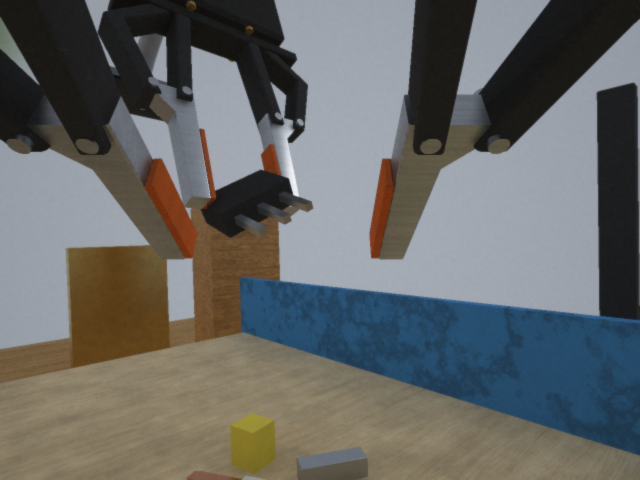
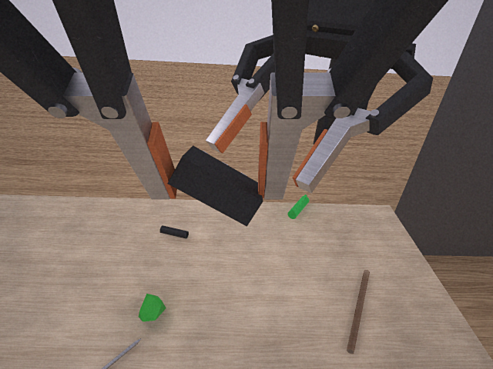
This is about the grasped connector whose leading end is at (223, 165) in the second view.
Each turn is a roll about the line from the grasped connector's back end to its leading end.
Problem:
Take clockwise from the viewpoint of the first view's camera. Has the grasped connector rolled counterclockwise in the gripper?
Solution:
Yes
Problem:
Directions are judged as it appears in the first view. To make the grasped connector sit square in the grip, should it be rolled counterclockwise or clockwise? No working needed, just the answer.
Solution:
Clockwise
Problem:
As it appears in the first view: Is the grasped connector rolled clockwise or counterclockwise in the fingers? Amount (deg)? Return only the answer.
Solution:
Counterclockwise, 30.8°
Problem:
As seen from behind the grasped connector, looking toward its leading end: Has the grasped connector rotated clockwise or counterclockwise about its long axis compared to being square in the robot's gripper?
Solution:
Clockwise
